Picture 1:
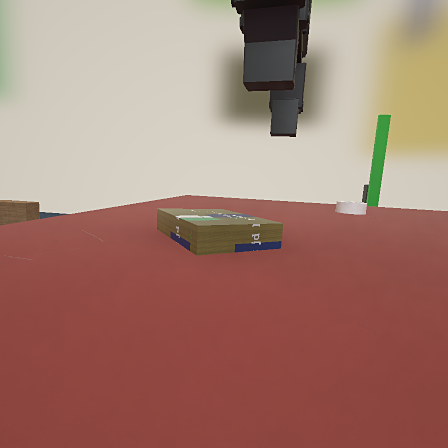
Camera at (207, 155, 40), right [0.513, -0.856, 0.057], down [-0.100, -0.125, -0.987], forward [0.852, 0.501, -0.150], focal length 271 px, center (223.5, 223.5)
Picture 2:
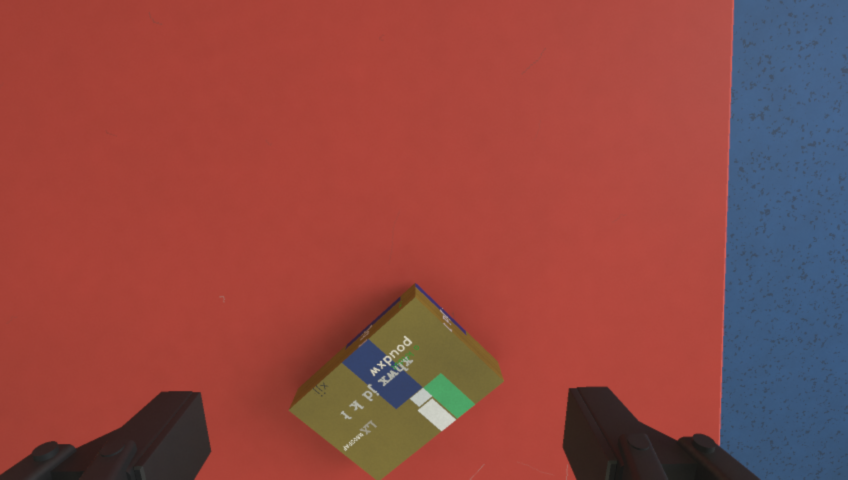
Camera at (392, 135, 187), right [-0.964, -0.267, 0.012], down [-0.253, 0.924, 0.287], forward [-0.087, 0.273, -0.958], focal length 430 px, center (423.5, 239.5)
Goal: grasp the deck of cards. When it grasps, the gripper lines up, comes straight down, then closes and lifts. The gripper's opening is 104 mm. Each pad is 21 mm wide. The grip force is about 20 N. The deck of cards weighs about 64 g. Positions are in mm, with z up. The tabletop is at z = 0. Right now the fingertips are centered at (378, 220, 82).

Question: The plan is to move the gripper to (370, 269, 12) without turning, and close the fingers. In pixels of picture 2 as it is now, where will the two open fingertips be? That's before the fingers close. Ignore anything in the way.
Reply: (279, 406) and (497, 404)

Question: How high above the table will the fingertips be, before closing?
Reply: 12 mm

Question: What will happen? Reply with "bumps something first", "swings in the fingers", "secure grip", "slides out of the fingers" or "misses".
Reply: secure grip

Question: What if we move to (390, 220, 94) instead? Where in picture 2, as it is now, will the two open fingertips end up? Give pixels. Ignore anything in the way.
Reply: (137, 444) and (536, 439)

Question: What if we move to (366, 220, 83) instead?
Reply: (247, 433) and (605, 429)

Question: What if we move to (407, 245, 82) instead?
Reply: (99, 468) and (446, 464)

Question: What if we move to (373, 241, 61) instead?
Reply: (241, 431) and (536, 427)

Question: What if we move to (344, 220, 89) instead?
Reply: (317, 466) and (686, 461)

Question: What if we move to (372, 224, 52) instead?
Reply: (262, 376) and (551, 373)
